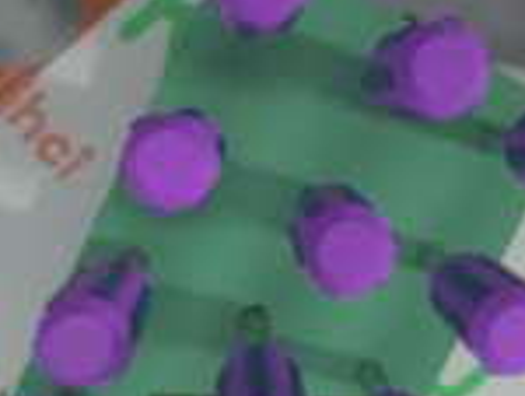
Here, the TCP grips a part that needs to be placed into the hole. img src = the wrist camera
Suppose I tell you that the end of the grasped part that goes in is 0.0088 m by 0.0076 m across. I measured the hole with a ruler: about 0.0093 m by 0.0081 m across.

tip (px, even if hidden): (255, 323)
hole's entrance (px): (254, 319)
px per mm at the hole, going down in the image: 3.4
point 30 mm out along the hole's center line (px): (256, 347)
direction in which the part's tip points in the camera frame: [-0.10, -0.17, 0.98]
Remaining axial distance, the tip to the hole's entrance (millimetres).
Can't tell exactly when looking along the axis: roughly 0 to 18 mm. A side view would help.
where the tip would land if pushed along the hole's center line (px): (255, 321)
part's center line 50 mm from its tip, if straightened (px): (258, 375)
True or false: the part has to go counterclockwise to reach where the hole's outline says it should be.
False.
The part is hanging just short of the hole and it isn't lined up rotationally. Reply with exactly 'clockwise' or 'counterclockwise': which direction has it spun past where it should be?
counterclockwise
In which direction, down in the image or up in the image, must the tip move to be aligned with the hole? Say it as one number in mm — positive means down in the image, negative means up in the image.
-1
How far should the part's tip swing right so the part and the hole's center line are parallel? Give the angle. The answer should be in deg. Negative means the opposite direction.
0
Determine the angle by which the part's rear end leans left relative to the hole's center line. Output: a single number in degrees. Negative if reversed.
0
